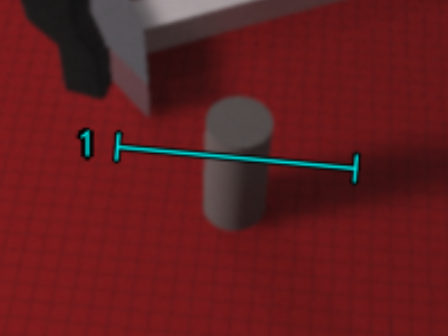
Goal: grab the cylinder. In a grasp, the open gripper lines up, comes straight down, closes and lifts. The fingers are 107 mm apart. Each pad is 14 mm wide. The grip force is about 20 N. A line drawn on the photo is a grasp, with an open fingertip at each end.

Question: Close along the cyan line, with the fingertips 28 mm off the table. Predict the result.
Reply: It's held firmly, and lifts cleanly.
